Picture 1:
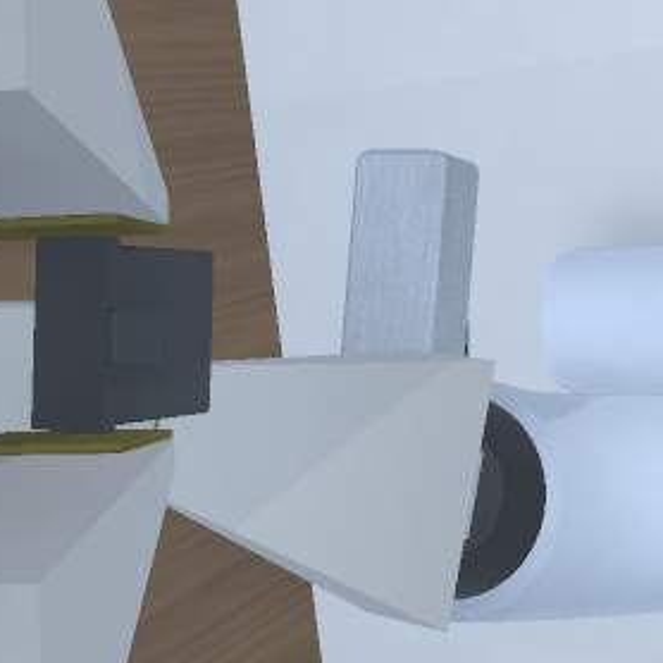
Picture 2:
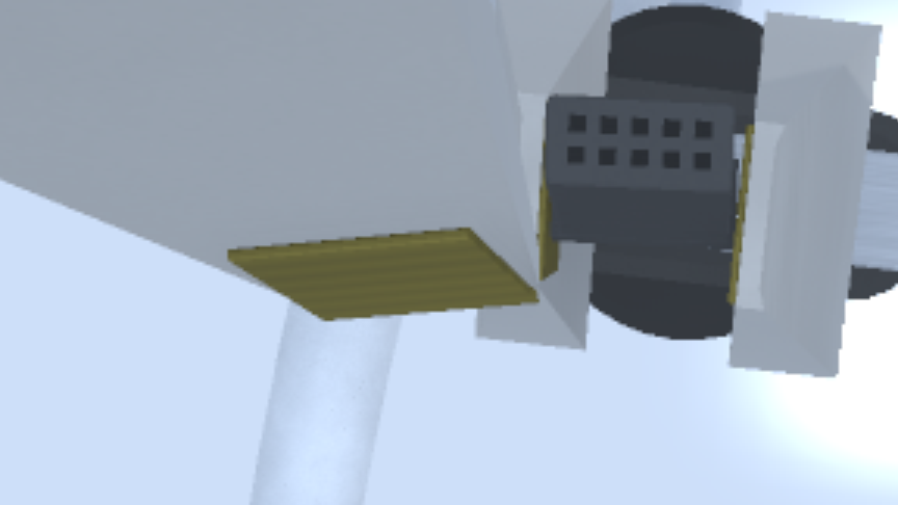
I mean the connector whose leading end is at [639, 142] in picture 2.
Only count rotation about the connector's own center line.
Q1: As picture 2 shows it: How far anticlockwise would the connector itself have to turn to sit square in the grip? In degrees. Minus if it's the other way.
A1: -4.0
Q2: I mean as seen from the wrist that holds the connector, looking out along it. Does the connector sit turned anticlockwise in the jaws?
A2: No
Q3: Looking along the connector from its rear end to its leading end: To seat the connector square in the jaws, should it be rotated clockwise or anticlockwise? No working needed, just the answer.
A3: Anticlockwise
